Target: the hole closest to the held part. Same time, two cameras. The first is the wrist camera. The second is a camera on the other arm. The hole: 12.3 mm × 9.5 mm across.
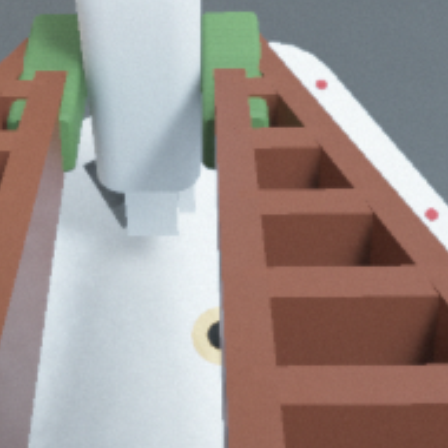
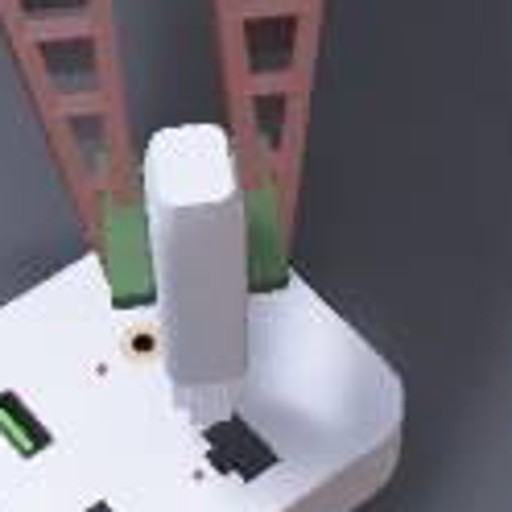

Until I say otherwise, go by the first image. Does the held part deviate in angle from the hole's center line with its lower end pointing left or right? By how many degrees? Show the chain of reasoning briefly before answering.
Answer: Lower end at (154, 198)
30 mm back along its center line: (145, 58)
If it were straight, that would be at (145, 58)
The difference has a component of 0.0 px right
At about 8.58 px/mm, that's 0.0 / 8.58 = 0.0 mm
Its top leans asin(0.0 / 30) = 0° that way
=> 0 degrees
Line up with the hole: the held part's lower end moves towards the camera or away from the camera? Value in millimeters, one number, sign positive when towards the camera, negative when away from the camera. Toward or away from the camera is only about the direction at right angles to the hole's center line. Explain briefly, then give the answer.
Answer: The first image: lower end at (154, 198), hole at (124, 185)
The second image: lower end at (205, 393), hole at (240, 446)
Let g be the gap along the axis, d the offset away from the first image's camera, and s the offset to the right in the first image
s ≈ 4.0 mm
In the first image it looks -2.2 mm out along the axis: 0.54 g + 0.84 d - 0.02 s = -2.2
In the second image it looks 8.8 mm out along the axis: 0.53 g - 0.83 d - 0.17 s = 8.8
Solving: g = 6.9 mm, d = -7.0 mm
=> -7.0
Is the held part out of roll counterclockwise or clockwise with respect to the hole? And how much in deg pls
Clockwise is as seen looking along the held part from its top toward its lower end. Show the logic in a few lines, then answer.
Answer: Across its lower end, its midline runs from (121, 198) to (187, 198)
Matched to the hole, that would run from (125, 213) to (182, 184)
So it's rolled about 31° clockwise
=> 31 degrees clockwise
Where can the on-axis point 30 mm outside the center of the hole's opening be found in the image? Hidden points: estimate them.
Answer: (111, 52)
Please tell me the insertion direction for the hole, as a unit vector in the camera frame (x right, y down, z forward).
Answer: [0.02, 0.69, 0.72]
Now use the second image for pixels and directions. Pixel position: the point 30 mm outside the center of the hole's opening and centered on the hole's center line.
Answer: (237, 339)
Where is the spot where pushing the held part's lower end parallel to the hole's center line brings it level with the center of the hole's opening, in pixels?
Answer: (207, 416)
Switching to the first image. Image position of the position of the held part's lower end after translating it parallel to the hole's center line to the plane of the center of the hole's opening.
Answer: (156, 225)
